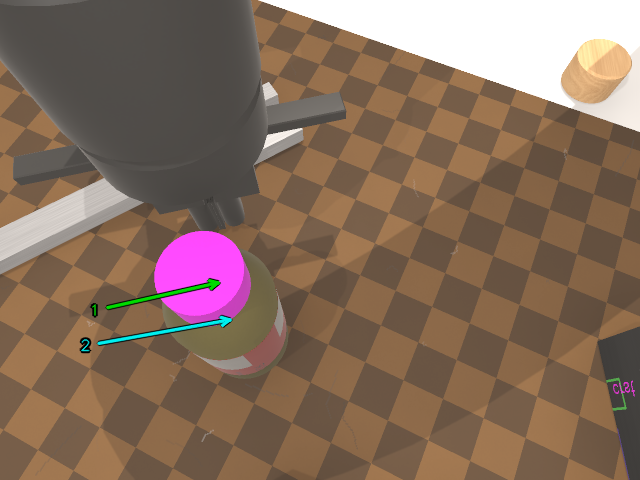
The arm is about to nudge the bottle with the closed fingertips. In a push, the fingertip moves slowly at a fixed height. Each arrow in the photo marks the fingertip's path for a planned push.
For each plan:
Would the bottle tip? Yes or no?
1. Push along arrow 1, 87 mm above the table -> Yes
